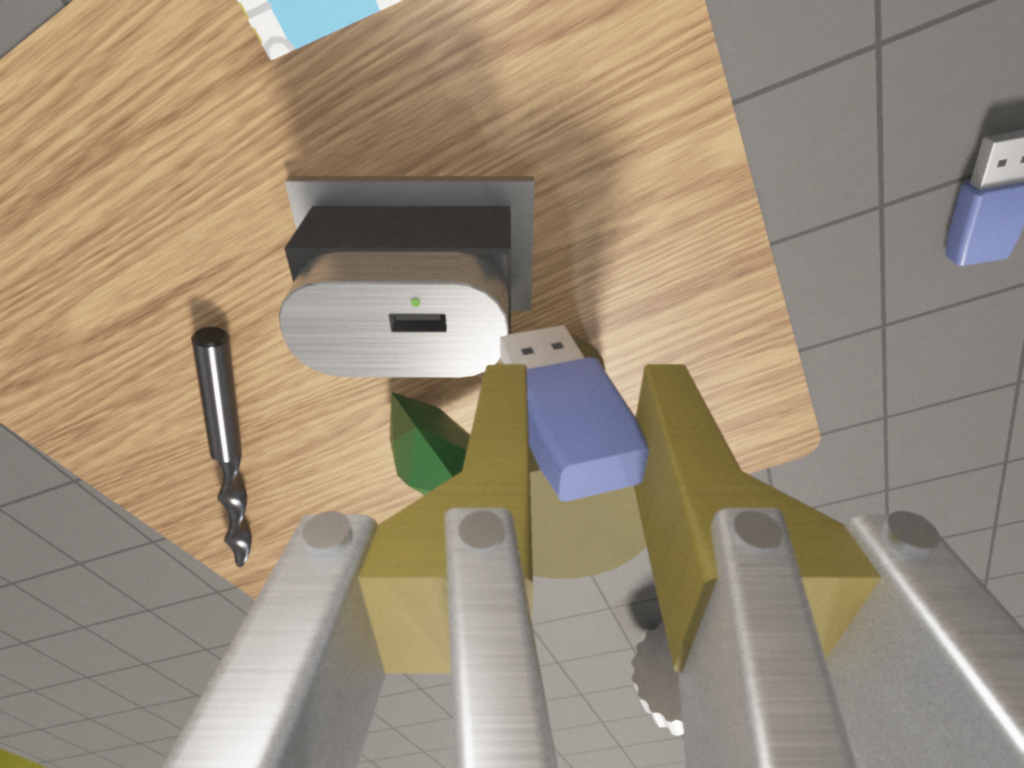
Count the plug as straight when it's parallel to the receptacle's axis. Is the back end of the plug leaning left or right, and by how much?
Right, 17°
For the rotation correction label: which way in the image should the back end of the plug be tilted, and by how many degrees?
Left, 17°
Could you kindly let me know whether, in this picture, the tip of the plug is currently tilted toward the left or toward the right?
The tip is tilted toward the left.
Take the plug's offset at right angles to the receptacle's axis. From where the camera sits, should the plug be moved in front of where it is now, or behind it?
behind
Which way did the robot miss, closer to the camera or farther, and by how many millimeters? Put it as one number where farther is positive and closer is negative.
-13.9 mm
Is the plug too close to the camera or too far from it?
Too close
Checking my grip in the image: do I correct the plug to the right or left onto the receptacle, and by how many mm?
Left, 22.4 mm
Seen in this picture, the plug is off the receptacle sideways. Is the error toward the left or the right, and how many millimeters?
Toward the right, 22.4 mm
